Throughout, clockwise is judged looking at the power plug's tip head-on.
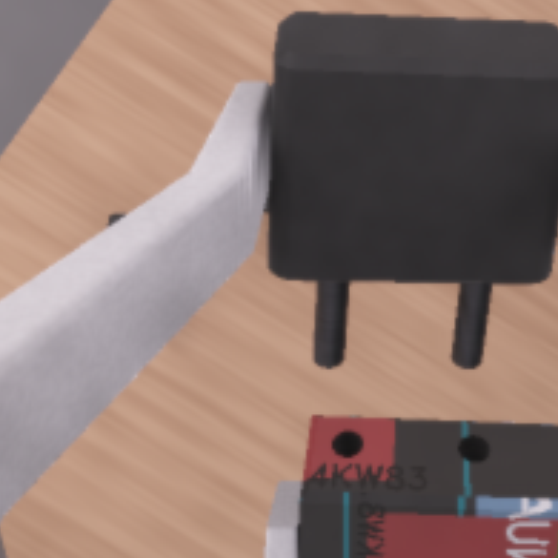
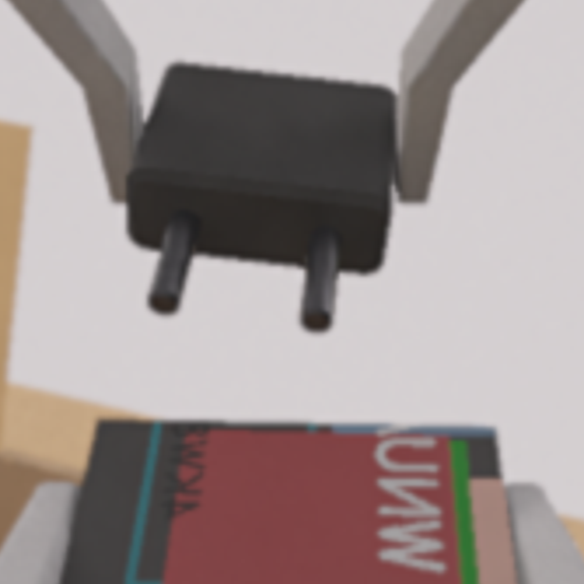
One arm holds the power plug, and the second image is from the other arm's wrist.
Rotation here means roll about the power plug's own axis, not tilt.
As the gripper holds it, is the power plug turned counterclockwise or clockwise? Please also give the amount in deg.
clockwise, 4°
